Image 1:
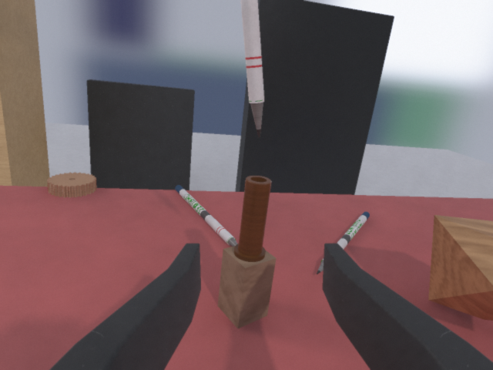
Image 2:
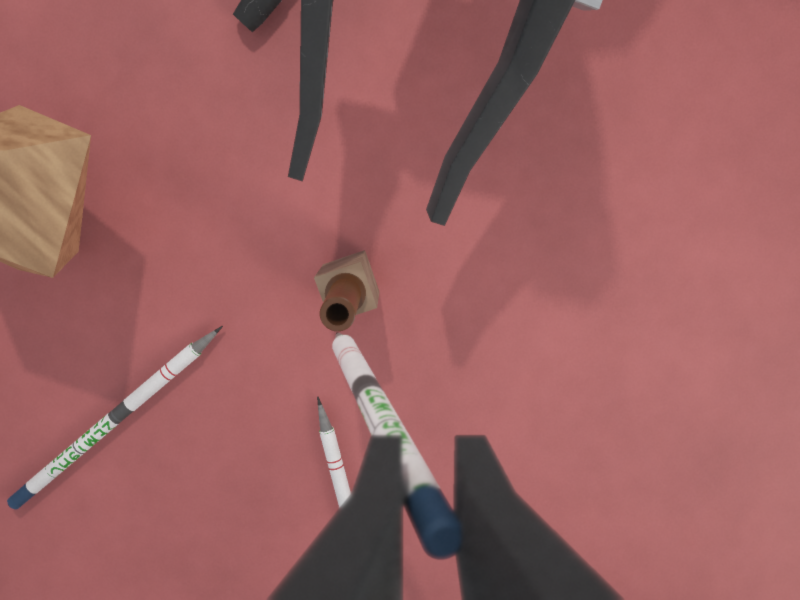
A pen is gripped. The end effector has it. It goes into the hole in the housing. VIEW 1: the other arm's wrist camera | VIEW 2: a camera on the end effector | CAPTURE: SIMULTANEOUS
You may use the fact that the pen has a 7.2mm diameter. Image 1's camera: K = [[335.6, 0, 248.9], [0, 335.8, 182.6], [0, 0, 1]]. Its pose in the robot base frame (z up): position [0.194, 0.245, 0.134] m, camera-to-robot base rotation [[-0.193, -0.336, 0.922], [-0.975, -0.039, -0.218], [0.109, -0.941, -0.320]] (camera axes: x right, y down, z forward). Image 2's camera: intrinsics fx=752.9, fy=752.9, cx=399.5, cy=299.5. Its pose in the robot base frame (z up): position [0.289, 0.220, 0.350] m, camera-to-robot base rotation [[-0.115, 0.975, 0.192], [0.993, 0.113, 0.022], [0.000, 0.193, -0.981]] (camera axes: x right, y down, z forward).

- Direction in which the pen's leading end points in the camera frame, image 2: [-0.20, -0.19, 0.96]
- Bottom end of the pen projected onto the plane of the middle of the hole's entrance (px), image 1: (254, 178)
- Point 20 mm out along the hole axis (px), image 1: (263, 140)
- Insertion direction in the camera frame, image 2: [0.00, -0.19, 0.98]
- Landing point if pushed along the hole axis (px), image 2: (341, 319)
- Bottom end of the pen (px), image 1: (259, 137)
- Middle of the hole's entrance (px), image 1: (258, 179)
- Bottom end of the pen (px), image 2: (337, 333)

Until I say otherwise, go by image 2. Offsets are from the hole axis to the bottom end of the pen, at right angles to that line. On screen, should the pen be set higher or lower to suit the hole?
higher

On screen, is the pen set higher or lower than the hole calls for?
lower
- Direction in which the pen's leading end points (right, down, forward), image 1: [0.08, 0.92, 0.38]

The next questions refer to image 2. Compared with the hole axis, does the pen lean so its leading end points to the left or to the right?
Left
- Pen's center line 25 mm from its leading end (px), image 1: (255, 84)
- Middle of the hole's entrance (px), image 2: (337, 314)
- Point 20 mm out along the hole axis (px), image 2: (332, 326)
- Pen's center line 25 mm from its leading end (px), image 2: (347, 352)
